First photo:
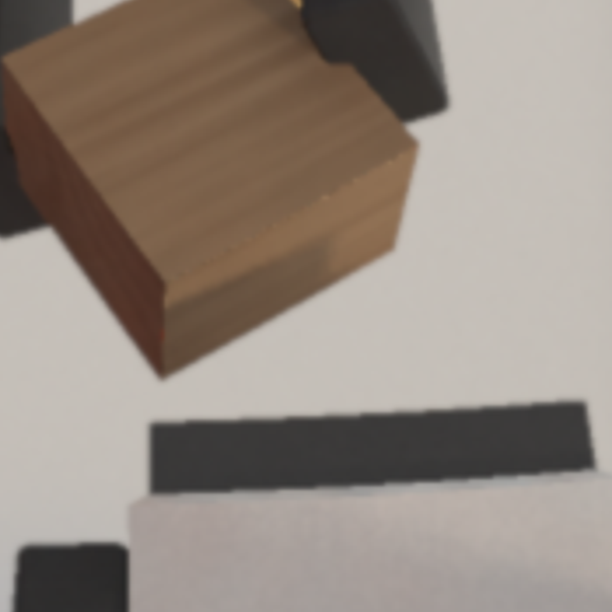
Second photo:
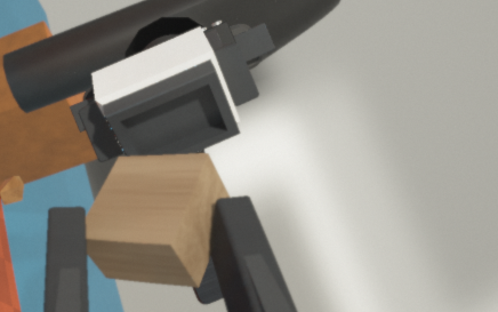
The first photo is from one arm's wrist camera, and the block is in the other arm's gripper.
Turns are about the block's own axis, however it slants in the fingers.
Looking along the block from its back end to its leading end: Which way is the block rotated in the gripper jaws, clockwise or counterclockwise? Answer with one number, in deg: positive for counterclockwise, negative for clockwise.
29
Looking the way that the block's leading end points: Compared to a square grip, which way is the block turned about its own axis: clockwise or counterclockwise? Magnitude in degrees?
Counterclockwise, 29°
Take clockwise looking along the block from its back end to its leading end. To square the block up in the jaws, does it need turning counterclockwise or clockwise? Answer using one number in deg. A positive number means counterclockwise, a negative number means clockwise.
-29
